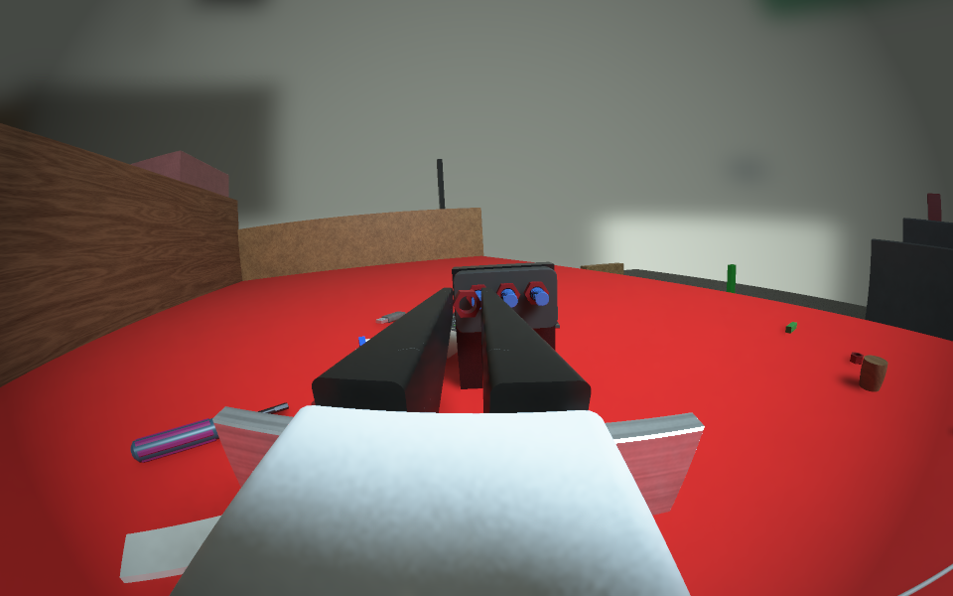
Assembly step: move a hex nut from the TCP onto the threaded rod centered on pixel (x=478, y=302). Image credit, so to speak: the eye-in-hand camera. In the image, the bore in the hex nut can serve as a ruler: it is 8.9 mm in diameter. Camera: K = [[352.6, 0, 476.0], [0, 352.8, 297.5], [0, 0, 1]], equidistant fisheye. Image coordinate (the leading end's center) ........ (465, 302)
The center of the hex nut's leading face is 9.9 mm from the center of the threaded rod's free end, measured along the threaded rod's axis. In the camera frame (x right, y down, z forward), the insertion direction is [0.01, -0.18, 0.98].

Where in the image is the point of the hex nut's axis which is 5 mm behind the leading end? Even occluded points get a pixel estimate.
(467, 304)
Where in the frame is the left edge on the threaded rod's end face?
(471, 302)
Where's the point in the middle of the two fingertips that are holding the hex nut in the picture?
(466, 300)
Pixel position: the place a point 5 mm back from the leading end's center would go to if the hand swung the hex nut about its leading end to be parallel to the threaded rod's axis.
(465, 304)
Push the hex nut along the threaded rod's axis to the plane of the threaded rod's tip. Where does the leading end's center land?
(466, 298)
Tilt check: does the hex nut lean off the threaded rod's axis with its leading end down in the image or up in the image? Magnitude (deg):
0 degrees
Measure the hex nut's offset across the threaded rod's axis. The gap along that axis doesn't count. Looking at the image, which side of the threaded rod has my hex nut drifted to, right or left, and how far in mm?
Left, 6.6 mm
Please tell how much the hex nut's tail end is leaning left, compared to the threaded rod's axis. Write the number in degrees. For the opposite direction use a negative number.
-10
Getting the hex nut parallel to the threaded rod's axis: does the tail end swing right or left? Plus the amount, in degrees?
Left, 10 degrees
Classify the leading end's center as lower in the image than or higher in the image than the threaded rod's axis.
Higher
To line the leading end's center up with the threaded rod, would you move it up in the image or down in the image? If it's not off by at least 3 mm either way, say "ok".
ok
